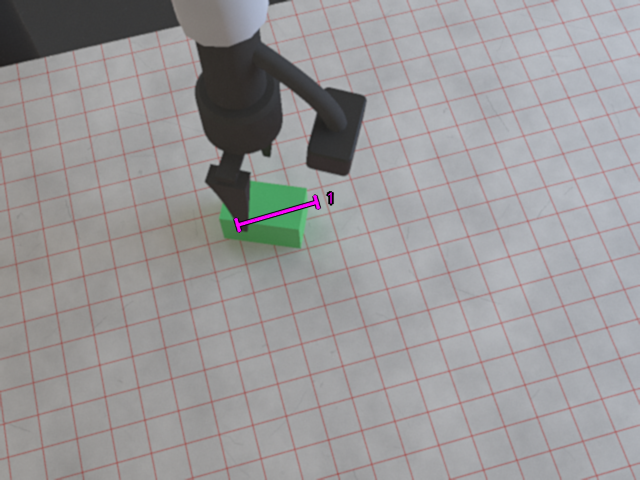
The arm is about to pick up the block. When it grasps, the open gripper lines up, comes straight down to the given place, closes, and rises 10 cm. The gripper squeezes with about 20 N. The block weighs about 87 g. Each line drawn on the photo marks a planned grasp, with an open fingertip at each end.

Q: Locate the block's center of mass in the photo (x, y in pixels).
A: (264, 213)
